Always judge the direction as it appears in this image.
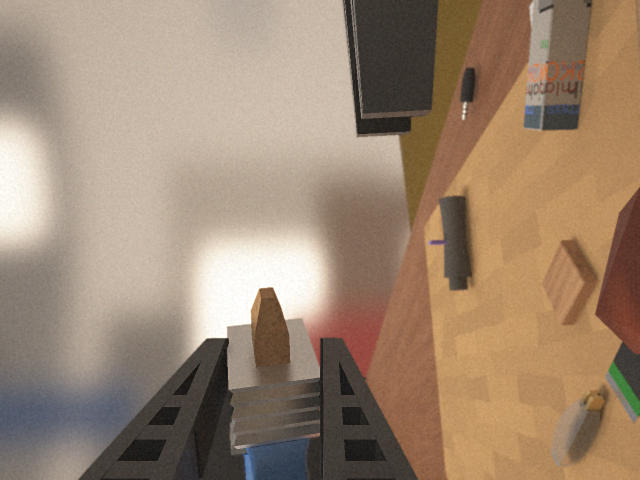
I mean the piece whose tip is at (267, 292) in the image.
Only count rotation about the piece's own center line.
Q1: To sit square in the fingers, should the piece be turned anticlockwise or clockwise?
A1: Clockwise
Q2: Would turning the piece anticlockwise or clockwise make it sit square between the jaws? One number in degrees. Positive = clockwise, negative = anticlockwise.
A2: 12
